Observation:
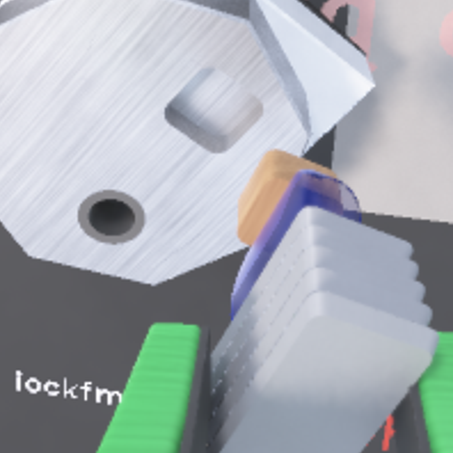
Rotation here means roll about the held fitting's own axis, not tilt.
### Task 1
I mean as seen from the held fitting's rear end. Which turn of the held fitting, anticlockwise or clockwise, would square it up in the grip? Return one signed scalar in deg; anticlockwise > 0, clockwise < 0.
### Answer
26

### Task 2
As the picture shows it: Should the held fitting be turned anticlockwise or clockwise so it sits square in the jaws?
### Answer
Anticlockwise

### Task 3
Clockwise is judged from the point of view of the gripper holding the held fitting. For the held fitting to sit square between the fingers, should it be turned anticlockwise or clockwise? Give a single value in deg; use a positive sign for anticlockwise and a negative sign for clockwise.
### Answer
26

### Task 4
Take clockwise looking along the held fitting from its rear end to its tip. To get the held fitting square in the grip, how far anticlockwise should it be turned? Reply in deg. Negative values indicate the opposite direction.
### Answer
26
